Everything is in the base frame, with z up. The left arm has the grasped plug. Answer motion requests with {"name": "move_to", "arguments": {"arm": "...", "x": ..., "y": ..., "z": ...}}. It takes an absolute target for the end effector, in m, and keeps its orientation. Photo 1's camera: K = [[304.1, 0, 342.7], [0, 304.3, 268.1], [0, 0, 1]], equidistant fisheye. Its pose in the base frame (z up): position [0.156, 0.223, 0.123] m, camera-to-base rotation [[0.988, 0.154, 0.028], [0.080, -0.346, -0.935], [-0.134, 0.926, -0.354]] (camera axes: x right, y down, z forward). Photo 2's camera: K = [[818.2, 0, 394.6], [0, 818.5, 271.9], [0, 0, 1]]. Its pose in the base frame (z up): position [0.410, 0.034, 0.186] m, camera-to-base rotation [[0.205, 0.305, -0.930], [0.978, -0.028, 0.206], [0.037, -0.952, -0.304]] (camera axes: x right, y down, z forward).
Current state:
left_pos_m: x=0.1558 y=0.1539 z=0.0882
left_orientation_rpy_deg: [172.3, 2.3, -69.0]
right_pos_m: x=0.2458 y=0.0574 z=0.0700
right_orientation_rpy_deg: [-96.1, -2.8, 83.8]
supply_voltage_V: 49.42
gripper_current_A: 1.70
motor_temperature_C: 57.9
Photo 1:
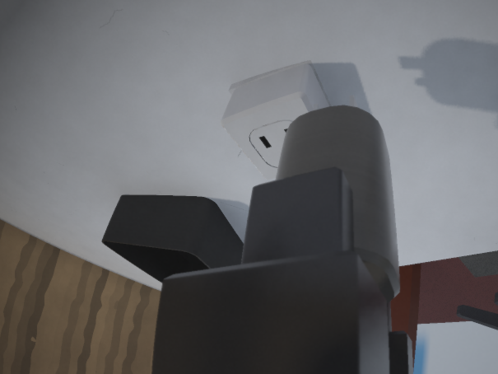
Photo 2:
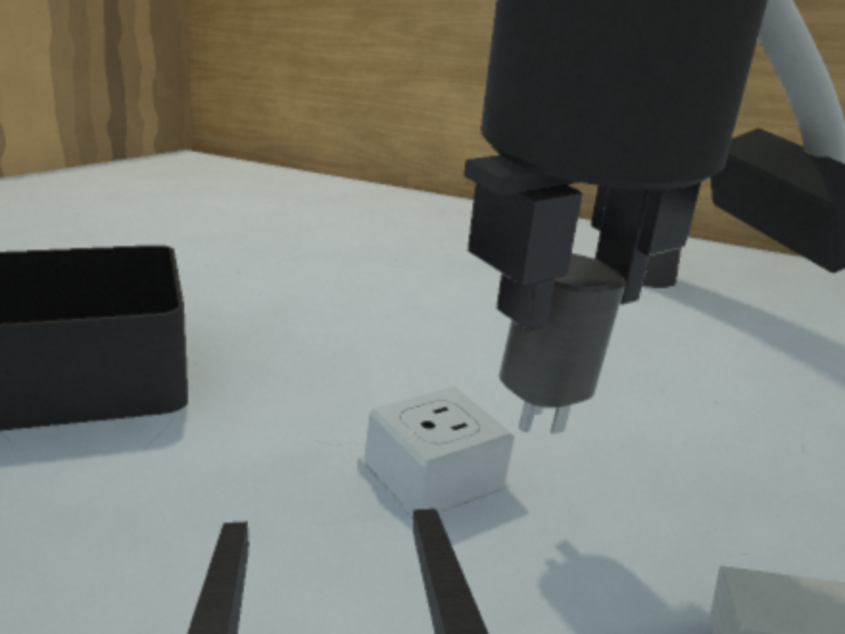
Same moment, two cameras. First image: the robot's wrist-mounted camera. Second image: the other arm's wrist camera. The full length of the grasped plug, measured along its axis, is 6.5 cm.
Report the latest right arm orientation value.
[-96.1, -2.8, 83.8]

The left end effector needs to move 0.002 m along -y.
{"name": "move_to", "arguments": {"arm": "left", "x": 0.1558, "y": 0.1519, "z": 0.0882}}
